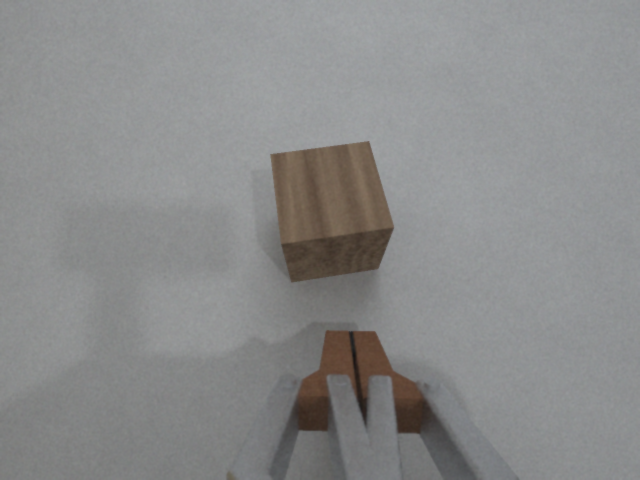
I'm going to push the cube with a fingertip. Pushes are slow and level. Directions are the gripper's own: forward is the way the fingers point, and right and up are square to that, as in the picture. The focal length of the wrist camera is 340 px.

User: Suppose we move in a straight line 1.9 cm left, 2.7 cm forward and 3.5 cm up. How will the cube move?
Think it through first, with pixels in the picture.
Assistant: The push goes from (350, 343) to (307, 245).
In the picture, it goes mostly up.
The center of mass is at (328, 215). Projected to the push's height, it's at (327, 223).
The push's line passes left of the center of mass.
Pushing up, left of the center of mass, turns it clockwise.
Answer: It slides, and turns clockwise by about 15° (seen from above).
